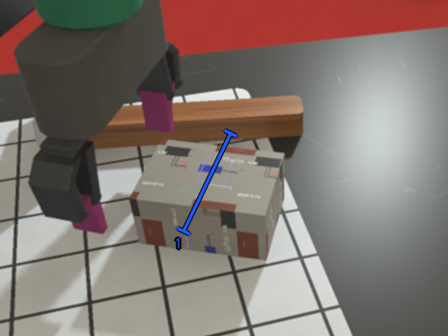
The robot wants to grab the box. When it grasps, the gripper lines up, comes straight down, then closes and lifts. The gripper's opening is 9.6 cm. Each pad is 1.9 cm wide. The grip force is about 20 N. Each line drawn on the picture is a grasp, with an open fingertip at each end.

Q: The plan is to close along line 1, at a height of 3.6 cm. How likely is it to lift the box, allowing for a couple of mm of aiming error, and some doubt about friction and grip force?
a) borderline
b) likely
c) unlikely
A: b
